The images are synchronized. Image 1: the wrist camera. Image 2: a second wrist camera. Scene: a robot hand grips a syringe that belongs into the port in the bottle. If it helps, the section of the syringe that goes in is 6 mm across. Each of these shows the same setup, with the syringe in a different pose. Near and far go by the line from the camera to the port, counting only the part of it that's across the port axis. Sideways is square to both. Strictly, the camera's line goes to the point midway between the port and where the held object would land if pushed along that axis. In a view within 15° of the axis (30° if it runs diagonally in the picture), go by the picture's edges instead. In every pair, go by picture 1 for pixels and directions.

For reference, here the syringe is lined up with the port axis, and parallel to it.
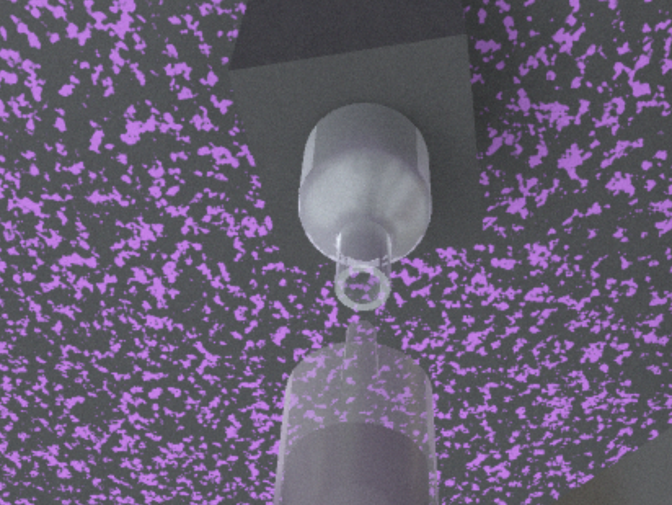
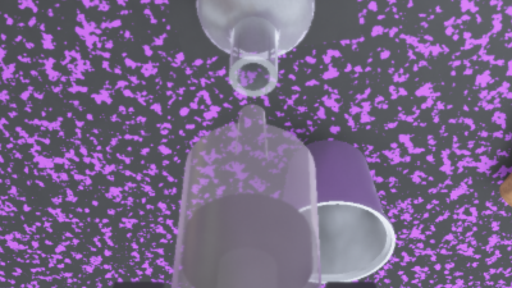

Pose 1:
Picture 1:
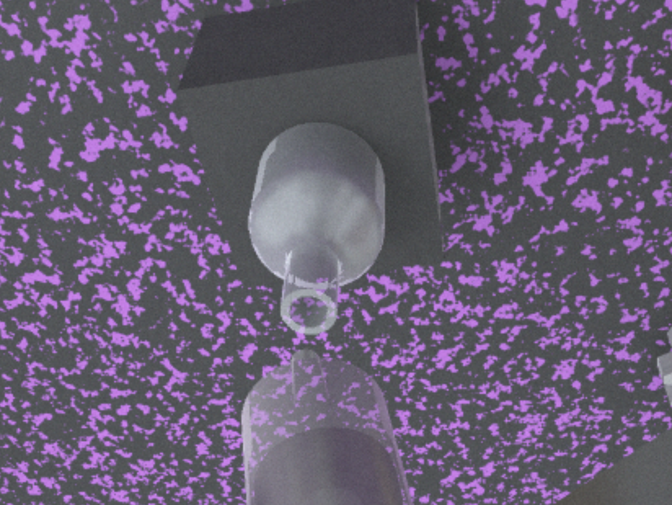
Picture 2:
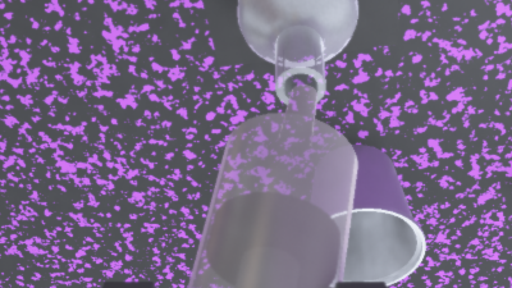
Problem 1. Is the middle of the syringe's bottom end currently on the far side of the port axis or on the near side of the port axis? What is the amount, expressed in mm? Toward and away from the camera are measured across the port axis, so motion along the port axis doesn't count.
far side, 4.4 mm
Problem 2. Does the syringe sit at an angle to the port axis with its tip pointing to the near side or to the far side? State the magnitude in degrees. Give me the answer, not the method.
far side, 8°
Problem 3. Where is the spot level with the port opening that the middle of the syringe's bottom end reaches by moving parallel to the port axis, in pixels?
(308, 332)

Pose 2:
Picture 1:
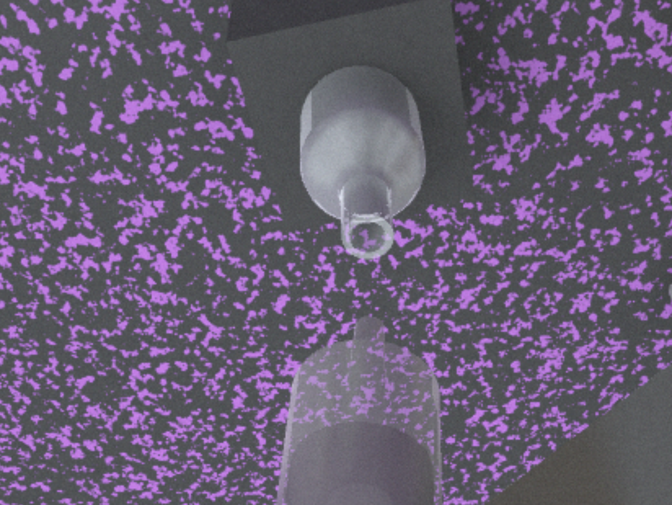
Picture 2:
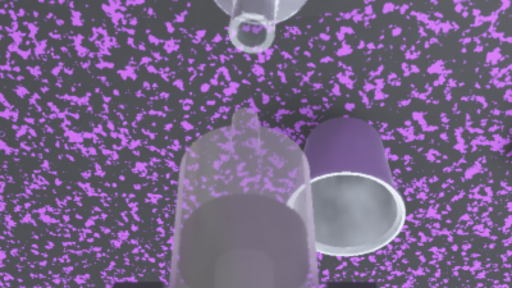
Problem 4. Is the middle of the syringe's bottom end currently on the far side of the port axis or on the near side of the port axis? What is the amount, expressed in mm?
near side, 1.1 mm
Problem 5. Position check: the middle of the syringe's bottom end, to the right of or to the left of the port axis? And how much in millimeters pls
left, 0.8 mm
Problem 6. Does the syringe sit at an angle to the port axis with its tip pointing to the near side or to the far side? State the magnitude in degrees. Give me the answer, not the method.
0°
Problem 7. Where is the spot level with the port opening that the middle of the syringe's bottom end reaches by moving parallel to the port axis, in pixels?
(363, 232)

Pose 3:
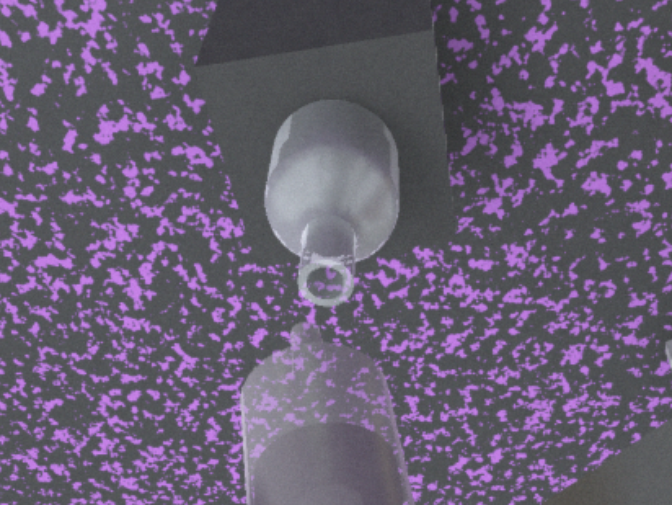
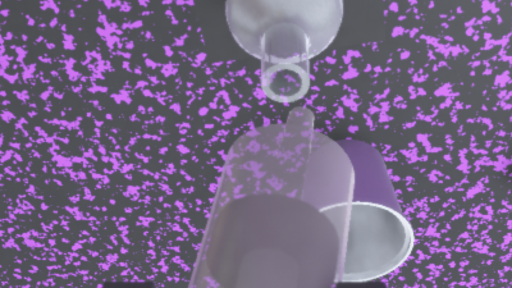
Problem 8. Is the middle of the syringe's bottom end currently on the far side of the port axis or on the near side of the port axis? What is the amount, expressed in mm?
far side, 1.7 mm
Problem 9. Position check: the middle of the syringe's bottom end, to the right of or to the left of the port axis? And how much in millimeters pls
left, 2.7 mm
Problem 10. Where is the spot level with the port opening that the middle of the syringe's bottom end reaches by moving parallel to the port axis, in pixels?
(309, 289)

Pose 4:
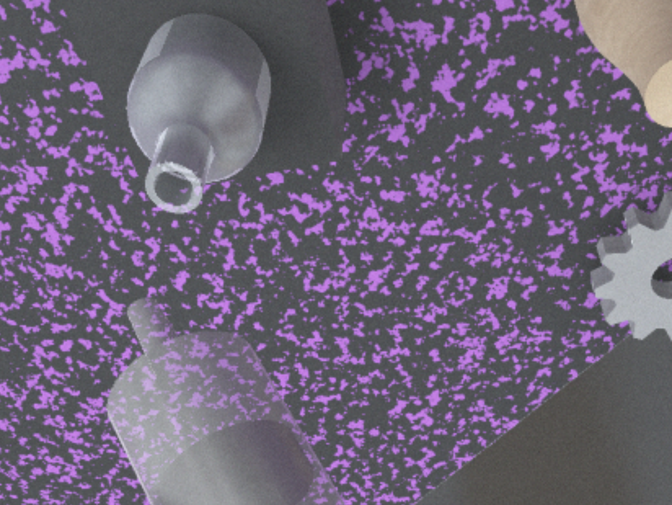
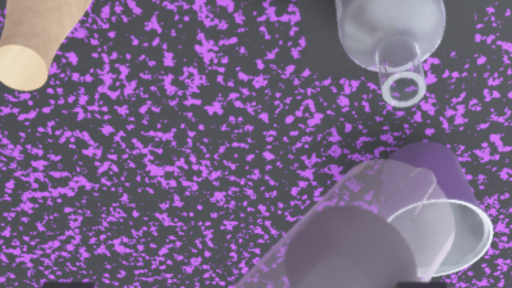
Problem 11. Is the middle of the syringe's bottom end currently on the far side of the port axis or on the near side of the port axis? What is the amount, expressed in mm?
far side, 2.0 mm
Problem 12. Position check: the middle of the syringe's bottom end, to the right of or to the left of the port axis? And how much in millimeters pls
right, 0.9 mm
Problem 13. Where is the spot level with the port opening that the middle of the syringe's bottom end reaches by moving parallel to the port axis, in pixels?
(176, 199)
